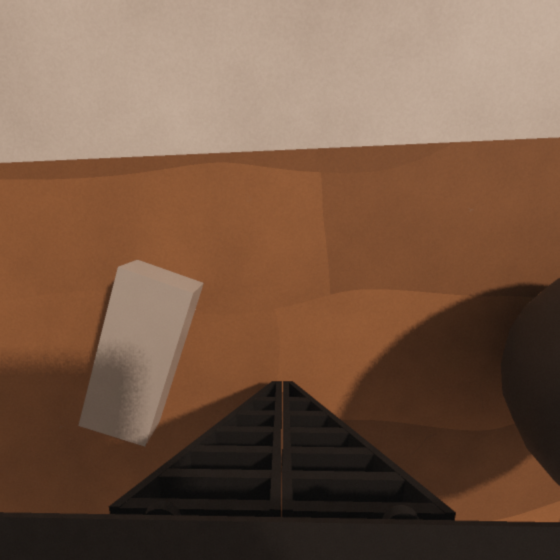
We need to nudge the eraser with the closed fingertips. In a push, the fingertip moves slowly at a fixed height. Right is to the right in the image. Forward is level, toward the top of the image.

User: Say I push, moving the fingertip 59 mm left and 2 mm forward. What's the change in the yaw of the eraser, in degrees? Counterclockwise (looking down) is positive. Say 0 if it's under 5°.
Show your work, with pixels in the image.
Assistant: The push goes from [282, 399] to [91, 393].
In the image, it goes mostly left.
The center of mass is at [141, 354].
The push's line passes below the center of mass.
Pushing left, below the center of mass, turns it clockwise.
Answer: -48
